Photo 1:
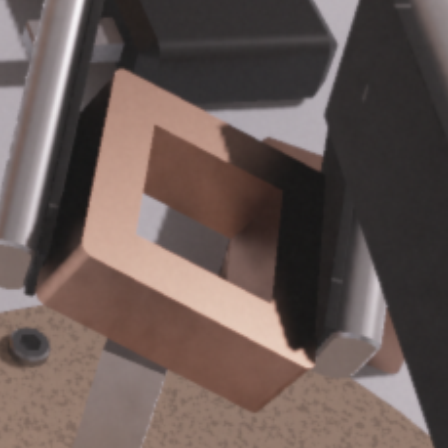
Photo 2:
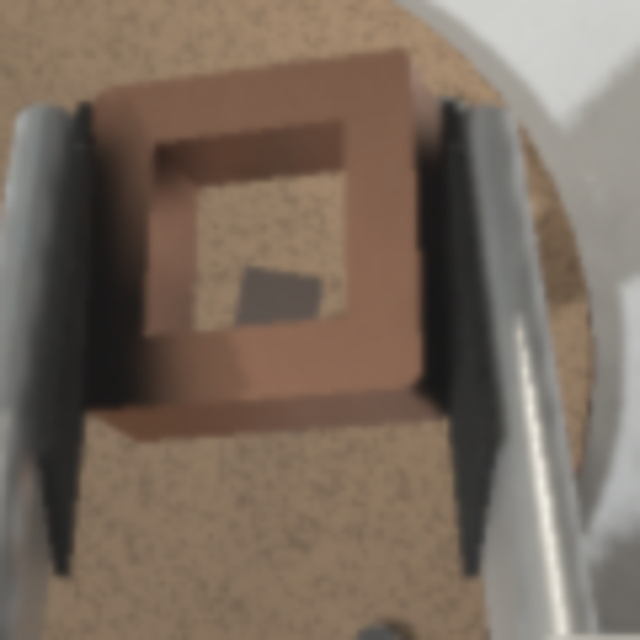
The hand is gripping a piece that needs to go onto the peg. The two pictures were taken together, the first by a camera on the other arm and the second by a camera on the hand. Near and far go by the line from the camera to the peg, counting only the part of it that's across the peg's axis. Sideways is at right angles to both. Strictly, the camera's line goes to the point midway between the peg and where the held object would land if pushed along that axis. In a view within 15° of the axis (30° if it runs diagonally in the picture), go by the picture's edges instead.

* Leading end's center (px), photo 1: (161, 261)
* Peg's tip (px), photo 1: (142, 339)
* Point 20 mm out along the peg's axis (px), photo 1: (179, 224)
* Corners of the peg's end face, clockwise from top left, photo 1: (120, 305), (181, 329), (165, 375), (102, 349)
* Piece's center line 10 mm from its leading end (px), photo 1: (207, 215)
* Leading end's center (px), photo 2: (286, 268)
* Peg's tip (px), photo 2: (277, 310)
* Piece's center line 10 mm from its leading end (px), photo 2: (248, 229)
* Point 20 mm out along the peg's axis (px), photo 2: (278, 250)
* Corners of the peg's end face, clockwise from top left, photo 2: (244, 264), (324, 277), (311, 357), (230, 343)
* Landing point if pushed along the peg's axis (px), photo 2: (285, 308)
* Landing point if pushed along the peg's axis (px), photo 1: (136, 339)

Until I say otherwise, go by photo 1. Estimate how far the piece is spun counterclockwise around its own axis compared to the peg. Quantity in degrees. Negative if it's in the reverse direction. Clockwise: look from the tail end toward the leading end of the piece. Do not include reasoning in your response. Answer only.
9

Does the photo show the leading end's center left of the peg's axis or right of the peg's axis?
Left

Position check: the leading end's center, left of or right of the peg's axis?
Left

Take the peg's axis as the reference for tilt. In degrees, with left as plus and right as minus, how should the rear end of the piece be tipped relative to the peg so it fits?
+19°

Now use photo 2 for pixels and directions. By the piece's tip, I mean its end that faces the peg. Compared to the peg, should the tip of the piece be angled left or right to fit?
Left.

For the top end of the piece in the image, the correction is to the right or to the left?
right
